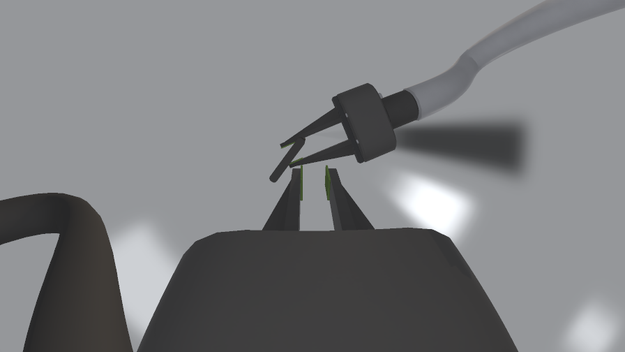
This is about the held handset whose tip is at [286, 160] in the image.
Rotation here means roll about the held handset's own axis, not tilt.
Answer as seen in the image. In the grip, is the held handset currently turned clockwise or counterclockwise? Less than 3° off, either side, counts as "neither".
counterclockwise

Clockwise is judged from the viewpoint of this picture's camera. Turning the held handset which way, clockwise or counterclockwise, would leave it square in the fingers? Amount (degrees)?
clockwise, 30°

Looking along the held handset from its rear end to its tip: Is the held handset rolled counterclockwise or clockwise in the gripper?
clockwise

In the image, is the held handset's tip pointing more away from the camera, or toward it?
toward

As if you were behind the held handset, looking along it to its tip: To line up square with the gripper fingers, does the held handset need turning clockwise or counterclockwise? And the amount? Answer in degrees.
counterclockwise, 30°
